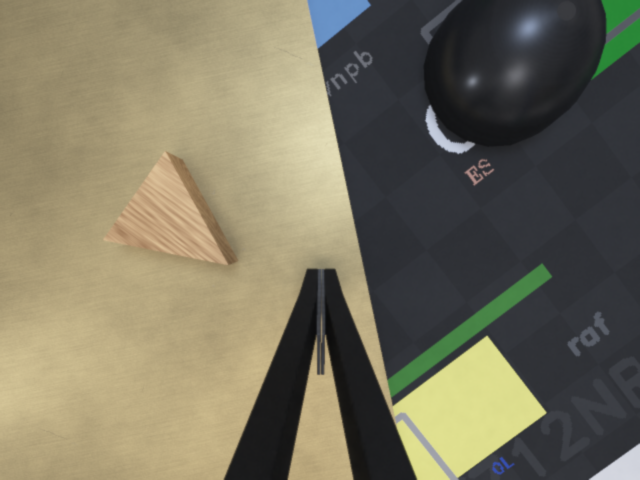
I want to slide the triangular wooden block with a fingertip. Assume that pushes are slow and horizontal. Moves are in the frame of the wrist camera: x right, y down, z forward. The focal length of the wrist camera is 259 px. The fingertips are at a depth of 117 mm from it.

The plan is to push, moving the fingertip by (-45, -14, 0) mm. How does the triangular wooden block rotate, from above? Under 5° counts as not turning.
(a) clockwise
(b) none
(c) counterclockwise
a

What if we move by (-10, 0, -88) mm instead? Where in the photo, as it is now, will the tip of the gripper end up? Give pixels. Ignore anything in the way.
(239, 431)

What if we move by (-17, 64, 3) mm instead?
(283, 424)

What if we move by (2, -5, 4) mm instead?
(325, 274)
